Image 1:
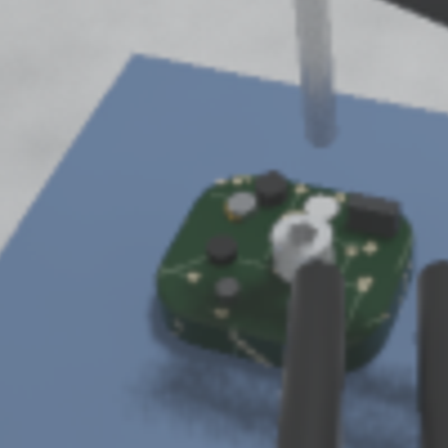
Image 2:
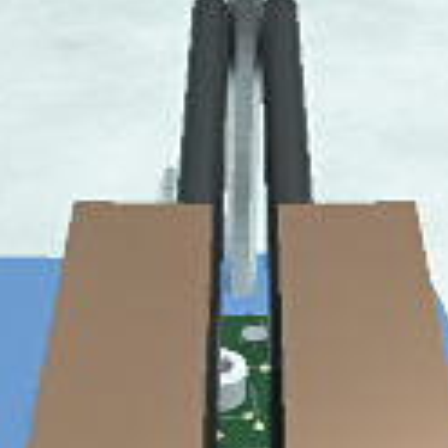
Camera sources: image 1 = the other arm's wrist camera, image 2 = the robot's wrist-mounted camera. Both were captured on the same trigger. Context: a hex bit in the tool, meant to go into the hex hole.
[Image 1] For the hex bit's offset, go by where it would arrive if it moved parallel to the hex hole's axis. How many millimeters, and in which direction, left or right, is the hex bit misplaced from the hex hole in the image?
5.0 mm, right
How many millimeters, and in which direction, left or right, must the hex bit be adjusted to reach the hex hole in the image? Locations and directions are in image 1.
5.0 mm, left
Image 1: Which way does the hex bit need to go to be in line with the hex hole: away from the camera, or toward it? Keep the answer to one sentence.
It needs to go toward the camera.
